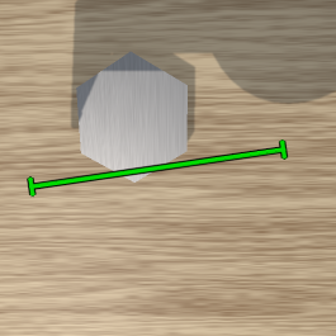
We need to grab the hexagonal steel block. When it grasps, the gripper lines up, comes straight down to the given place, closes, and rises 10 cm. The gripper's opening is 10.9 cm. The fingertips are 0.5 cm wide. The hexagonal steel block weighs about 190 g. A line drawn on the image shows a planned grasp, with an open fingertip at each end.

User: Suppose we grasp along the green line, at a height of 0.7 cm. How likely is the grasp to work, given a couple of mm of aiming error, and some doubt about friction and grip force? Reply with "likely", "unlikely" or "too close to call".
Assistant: unlikely
